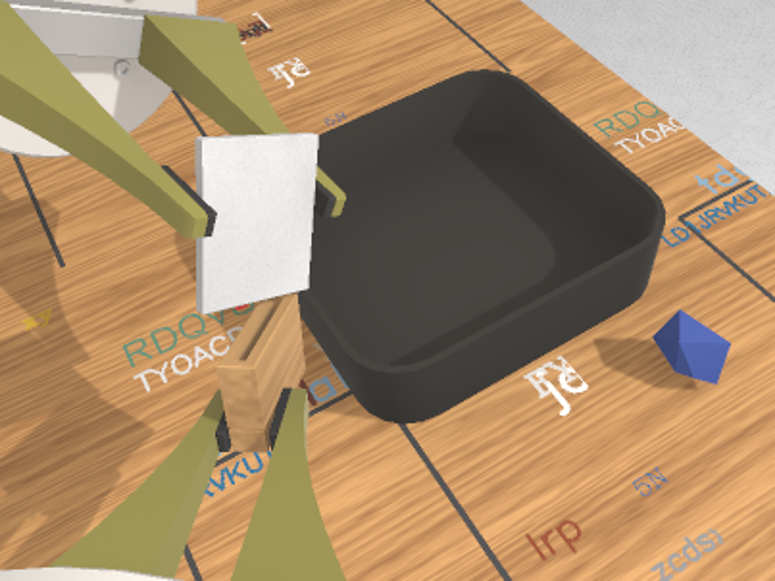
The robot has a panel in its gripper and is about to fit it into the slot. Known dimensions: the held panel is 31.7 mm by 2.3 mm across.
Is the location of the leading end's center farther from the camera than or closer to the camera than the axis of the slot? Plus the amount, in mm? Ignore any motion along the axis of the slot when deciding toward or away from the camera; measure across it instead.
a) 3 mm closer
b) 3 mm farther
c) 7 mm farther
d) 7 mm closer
c
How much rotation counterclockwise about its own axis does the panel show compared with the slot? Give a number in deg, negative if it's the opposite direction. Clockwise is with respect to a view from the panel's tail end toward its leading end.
-35
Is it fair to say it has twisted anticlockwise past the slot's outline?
No
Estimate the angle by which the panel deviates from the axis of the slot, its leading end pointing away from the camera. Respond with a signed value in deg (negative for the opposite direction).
-2
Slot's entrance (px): [260, 325]
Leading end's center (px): [255, 299]
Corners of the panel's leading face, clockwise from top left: [196, 311], [302, 286], [308, 289], [202, 315]
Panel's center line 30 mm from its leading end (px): [259, 175]
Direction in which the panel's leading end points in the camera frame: [-0.15, 0.87, 0.46]
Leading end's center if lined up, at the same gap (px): [258, 312]
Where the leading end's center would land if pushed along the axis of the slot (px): [257, 312]
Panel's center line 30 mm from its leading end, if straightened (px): [237, 177]
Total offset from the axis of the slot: 7 mm
